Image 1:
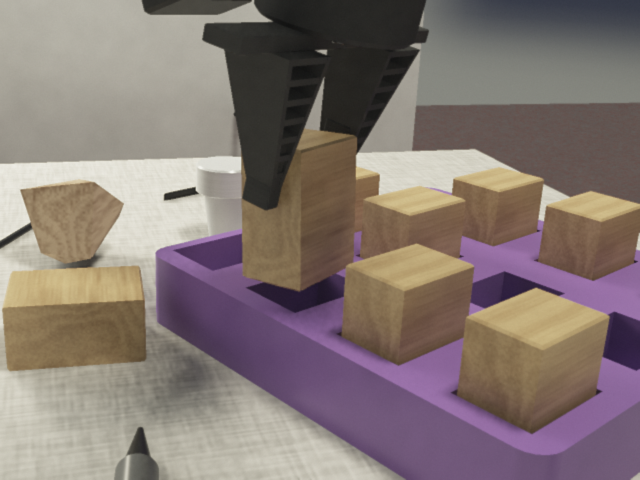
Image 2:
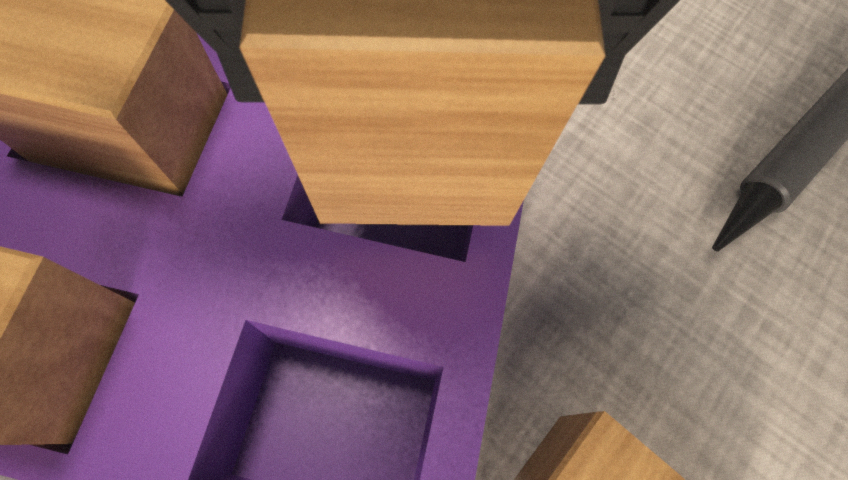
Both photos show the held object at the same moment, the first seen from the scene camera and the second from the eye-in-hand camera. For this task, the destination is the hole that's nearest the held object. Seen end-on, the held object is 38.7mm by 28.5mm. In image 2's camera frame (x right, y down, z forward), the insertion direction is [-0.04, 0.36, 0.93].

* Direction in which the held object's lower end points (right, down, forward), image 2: [-0.03, 0.31, 0.95]
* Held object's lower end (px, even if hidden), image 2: [415, 163]
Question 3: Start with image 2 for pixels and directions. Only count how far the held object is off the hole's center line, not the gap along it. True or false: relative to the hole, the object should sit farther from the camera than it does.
True
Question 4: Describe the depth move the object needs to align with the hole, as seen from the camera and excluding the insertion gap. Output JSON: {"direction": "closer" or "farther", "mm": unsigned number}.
{"direction": "farther", "mm": 0.9}
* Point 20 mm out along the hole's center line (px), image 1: [309, 243]
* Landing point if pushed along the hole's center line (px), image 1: [298, 291]
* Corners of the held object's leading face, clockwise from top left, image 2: [333, 108], [497, 111], [503, 222], [325, 220]
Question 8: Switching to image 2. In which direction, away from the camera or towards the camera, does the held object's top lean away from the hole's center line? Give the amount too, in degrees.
Towards, 3 degrees
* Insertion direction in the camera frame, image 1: [-0.05, 0.94, 0.34]
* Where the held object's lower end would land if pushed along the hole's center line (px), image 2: [414, 182]
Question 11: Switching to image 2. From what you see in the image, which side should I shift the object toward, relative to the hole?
The left
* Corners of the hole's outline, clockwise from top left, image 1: [245, 287], [318, 266], [369, 288], [295, 313]
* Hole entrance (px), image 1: [307, 287]
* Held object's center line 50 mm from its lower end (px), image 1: [300, 152]
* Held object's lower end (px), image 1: [299, 271]
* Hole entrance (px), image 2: [390, 178]
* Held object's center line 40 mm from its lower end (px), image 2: [420, 36]
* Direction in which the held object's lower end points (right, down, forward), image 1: [-0.01, 0.95, 0.30]
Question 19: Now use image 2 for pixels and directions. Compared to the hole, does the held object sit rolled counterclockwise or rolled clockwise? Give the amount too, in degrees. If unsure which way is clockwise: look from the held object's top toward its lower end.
Counterclockwise, 13 degrees
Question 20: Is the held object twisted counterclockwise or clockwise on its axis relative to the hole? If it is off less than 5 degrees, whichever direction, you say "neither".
Counterclockwise
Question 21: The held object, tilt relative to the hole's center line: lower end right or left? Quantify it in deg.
Right, 1 degree
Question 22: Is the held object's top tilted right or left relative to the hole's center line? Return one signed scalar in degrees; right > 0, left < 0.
-1
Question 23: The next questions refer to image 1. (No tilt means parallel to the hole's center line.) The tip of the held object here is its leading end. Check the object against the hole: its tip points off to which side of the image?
Right
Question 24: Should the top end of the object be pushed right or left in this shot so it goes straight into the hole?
Right.
